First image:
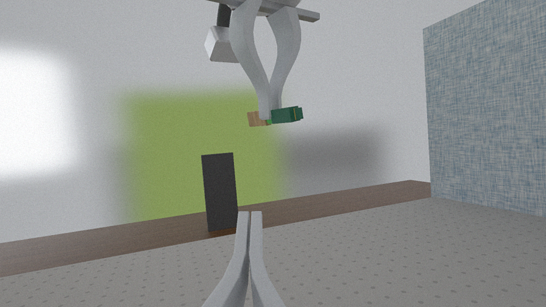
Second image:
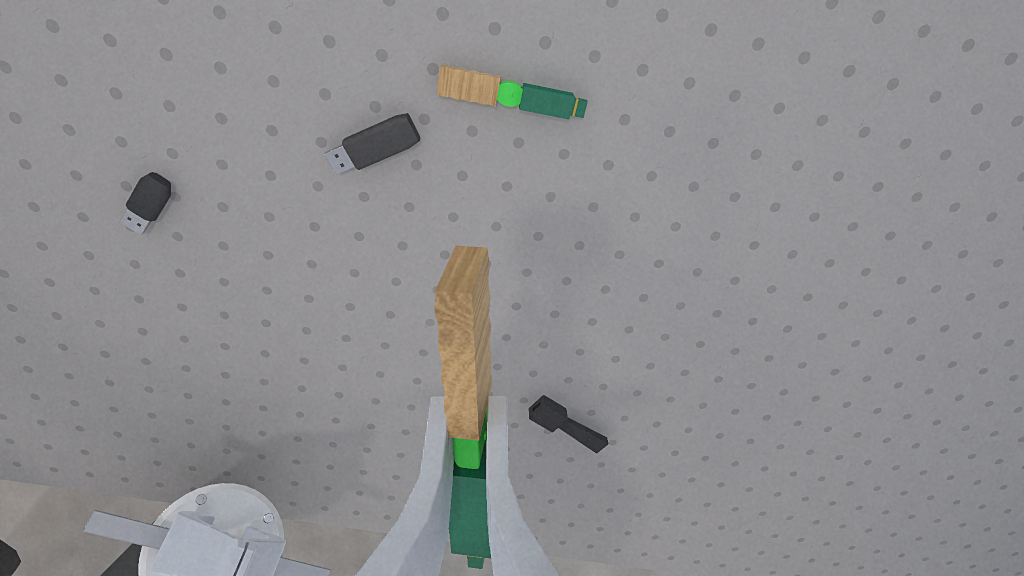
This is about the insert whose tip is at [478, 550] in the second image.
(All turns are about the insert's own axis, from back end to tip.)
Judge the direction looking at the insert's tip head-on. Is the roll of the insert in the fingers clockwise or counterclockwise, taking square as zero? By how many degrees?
counterclockwise, 9°
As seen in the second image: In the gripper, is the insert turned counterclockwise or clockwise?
clockwise
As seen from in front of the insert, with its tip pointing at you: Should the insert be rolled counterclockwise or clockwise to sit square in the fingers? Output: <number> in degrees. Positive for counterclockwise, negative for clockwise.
-9
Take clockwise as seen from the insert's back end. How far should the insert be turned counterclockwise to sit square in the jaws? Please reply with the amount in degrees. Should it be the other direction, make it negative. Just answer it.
9
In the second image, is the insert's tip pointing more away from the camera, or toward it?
away
